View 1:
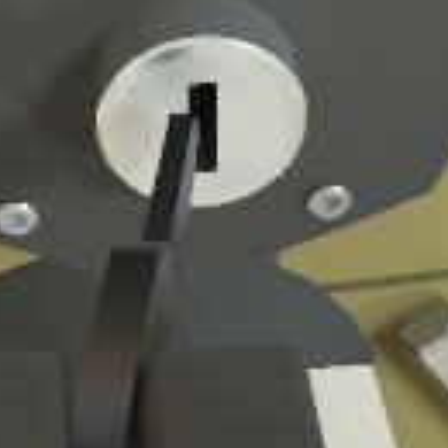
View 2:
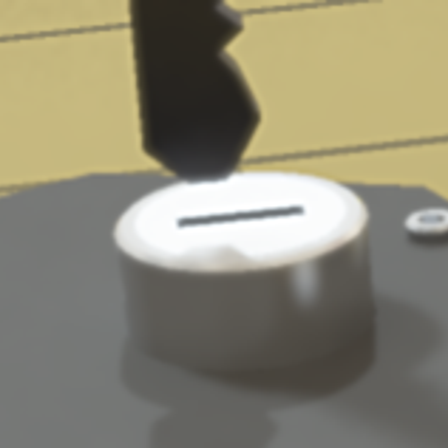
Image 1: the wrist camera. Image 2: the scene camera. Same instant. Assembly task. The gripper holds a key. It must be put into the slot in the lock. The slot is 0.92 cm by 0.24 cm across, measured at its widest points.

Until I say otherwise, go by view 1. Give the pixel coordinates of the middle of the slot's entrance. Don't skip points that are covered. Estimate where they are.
(202, 128)

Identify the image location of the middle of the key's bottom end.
(185, 135)

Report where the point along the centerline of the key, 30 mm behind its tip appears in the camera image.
(127, 418)

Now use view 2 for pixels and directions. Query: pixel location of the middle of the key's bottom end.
(207, 177)

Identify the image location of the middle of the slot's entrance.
(240, 217)

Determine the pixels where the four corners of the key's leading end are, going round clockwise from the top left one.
(188, 171), (225, 168), (227, 182), (190, 185)

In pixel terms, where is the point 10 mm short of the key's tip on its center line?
(197, 48)

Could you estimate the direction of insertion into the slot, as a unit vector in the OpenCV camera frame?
[0.05, 0.86, 0.51]

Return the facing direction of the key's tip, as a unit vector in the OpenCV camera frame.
[0.01, 0.76, 0.65]

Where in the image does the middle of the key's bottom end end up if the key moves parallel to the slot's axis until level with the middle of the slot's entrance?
(213, 228)

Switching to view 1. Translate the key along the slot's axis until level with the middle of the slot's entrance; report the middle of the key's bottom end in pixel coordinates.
(183, 109)

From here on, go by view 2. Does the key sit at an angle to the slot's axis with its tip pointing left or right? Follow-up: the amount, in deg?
left, 1.0°

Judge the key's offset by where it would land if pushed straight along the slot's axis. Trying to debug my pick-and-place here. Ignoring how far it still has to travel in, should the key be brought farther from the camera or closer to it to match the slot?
Farther

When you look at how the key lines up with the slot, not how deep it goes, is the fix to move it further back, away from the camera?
Yes

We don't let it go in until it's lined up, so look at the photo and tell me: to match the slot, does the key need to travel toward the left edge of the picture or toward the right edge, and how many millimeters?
Toward the right edge, 2.0 mm

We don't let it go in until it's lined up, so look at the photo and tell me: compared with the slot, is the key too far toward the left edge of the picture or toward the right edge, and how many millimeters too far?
Toward the left edge, 2.0 mm

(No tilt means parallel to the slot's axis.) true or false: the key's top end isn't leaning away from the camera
true

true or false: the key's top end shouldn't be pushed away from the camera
false

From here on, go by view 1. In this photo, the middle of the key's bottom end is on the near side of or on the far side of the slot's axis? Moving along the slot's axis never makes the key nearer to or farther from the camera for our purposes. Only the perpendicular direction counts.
near side

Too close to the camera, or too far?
Too close.
